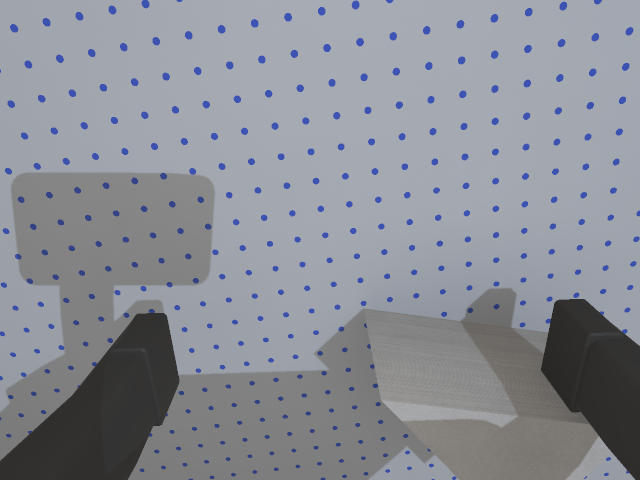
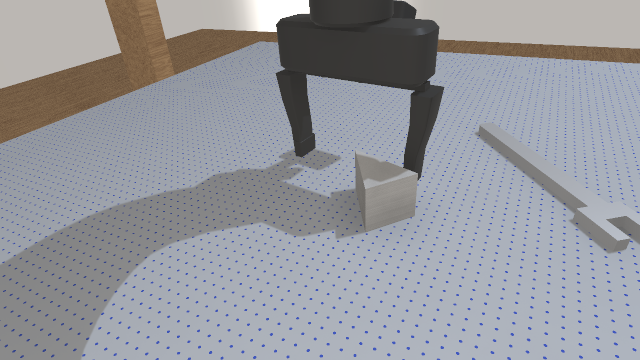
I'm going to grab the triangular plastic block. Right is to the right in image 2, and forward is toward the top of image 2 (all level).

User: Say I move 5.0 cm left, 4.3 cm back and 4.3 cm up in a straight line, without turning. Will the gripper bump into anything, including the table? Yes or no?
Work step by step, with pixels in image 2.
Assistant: Path of the gripper's tip: (354, 165) to (292, 147)
Height above the table: 2.3 cm to 6.6 cm
After 0.1 cm, a finger hits the triangular plastic block at (400, 169).
Answer: Yes
